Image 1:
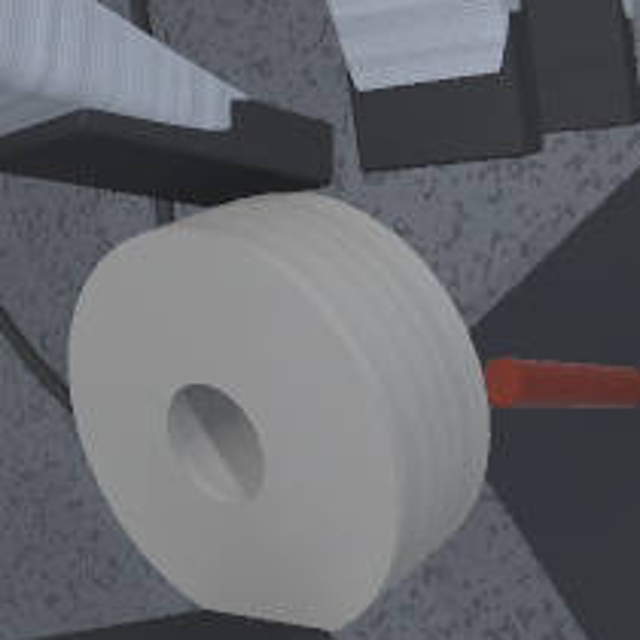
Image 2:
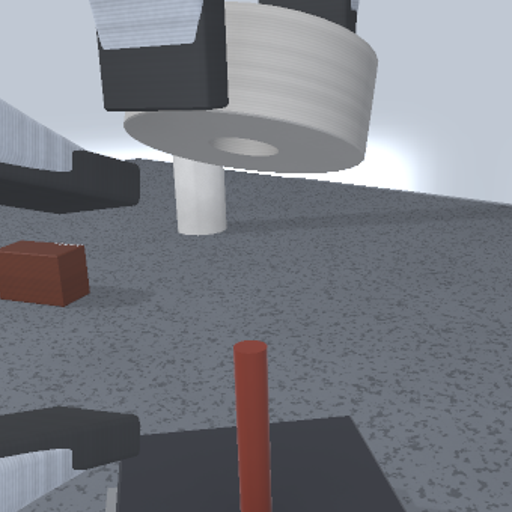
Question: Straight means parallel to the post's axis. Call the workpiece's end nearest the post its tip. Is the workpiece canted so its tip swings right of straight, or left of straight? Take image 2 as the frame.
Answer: Left

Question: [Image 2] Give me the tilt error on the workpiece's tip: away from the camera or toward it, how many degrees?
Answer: Toward the camera, 19°

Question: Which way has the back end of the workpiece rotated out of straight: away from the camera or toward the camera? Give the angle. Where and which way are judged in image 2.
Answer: Away from the camera, 19°

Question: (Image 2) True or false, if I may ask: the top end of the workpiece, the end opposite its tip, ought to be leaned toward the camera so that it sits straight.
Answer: True

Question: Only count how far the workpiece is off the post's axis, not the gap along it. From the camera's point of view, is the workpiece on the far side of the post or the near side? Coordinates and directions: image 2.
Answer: The far side

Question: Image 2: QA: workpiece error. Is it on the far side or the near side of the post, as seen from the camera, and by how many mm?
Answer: Far side, 1 mm

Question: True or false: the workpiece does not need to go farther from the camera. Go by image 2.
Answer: True
